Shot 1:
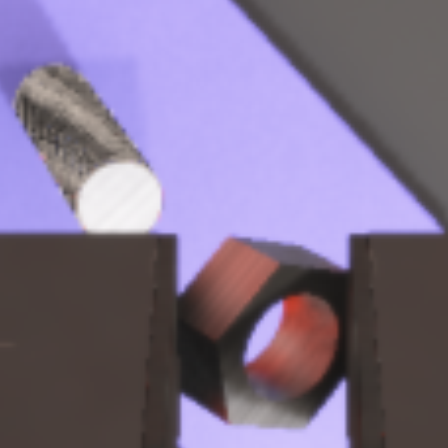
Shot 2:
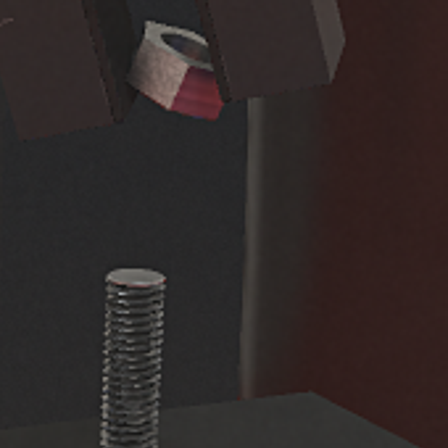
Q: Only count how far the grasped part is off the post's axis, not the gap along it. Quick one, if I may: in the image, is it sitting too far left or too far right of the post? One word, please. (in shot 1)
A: right

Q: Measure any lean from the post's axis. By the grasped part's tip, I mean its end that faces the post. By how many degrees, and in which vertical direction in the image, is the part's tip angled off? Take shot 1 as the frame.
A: 3° up

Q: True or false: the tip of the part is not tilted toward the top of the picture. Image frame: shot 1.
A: False

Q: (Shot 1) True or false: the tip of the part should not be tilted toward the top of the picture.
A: True

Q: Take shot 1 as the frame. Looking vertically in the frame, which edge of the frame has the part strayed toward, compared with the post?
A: The bottom edge

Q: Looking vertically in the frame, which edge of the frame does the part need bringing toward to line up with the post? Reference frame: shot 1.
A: The top edge

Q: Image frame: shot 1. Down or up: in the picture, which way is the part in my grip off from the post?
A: down

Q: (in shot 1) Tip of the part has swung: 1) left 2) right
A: 1

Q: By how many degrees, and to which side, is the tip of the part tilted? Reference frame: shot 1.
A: 22° to the left

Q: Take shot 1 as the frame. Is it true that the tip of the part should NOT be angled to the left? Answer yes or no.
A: yes
